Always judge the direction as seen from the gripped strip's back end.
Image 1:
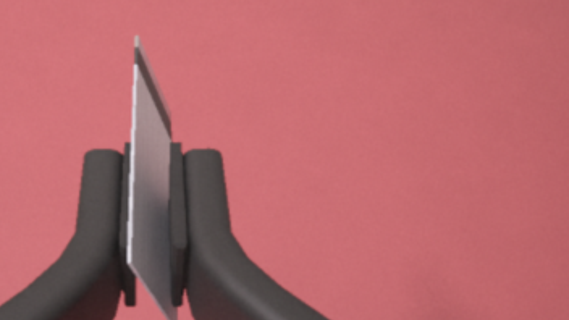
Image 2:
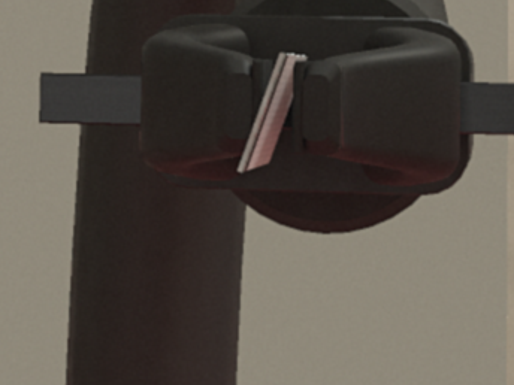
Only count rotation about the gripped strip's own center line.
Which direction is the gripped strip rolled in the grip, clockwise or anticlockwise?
anticlockwise
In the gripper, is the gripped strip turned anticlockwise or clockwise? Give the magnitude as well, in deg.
anticlockwise, 18.7 degrees
